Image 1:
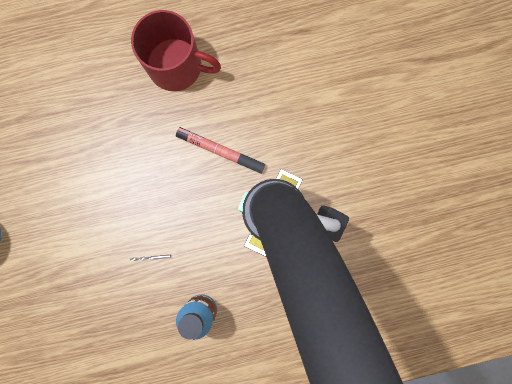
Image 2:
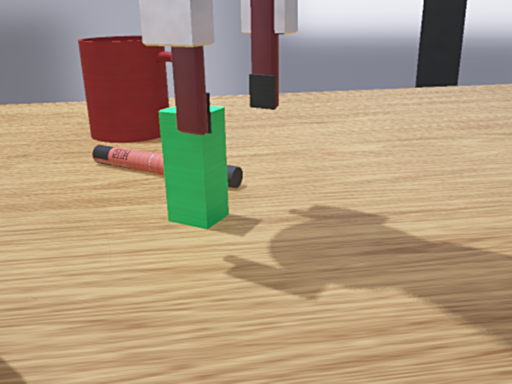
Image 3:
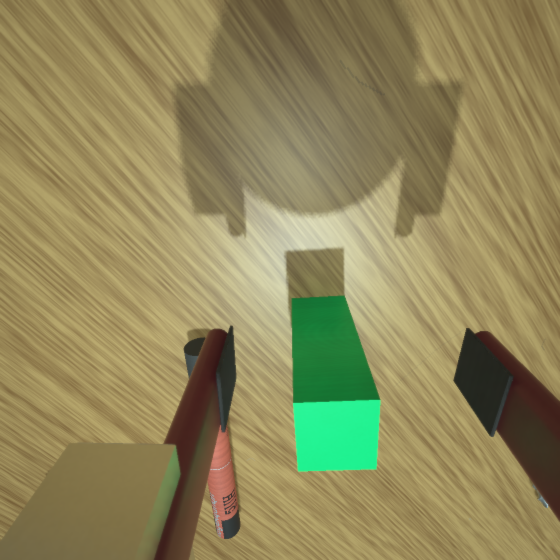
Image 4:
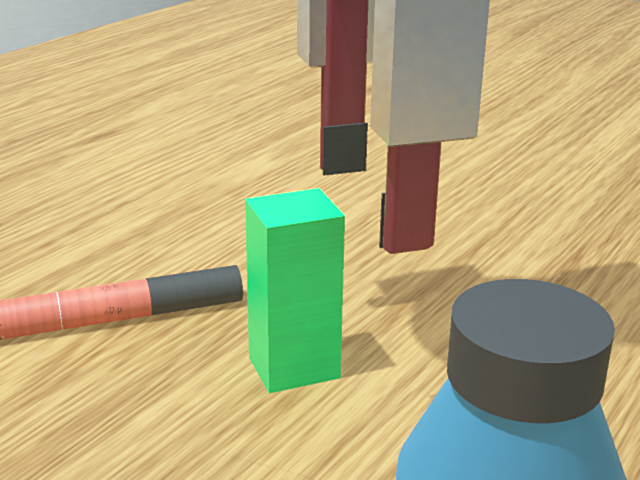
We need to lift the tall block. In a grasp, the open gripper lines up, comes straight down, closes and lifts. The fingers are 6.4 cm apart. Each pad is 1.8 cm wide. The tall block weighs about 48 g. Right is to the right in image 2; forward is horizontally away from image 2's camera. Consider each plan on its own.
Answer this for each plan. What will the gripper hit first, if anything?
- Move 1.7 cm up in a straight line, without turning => Nothing
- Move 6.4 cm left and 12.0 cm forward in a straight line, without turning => The tall block
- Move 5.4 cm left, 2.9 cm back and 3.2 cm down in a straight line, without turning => The tall block
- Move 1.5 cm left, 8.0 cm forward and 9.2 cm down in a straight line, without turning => The tall block
